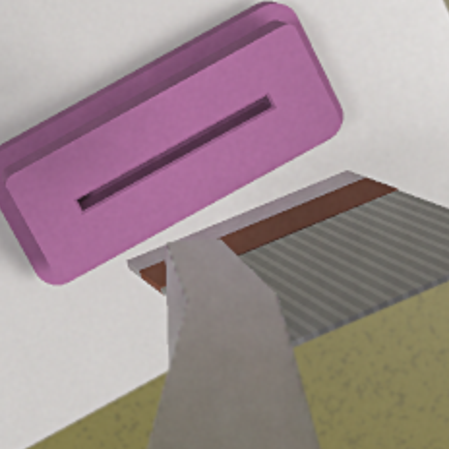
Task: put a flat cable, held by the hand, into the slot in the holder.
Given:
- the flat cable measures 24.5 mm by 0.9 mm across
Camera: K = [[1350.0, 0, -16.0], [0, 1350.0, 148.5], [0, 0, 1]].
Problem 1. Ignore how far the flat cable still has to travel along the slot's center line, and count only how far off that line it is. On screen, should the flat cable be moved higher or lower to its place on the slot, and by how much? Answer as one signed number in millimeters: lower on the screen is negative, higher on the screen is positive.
+2 mm
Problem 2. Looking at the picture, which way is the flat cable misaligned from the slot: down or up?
Down
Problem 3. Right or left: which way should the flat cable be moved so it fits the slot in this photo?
left
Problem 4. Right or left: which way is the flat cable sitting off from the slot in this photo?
right
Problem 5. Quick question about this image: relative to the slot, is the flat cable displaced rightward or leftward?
It's displaced rightward.
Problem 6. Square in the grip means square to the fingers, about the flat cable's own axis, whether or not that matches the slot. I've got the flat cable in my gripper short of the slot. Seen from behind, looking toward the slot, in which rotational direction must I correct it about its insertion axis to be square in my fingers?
Clockwise
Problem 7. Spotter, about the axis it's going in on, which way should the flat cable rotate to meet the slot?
Counterclockwise
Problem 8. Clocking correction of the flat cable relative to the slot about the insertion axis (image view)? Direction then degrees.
CCW 9 deg
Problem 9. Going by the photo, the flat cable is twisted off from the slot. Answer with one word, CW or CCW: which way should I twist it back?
CCW
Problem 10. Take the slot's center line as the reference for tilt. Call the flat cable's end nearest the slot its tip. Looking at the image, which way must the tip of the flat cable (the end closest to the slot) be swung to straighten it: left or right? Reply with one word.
right
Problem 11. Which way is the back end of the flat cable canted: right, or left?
It's canted right.
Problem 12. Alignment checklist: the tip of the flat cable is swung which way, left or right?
left
